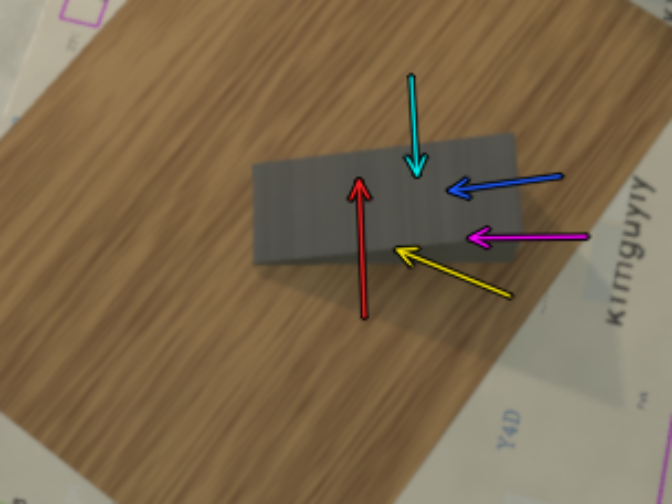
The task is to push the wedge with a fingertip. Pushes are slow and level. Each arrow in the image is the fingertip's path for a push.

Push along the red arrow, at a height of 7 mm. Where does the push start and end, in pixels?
From (364, 317) to (359, 181)

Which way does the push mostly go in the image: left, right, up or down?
up

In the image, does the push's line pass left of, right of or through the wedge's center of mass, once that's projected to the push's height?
Left of it

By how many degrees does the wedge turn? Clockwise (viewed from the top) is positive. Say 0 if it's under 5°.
41
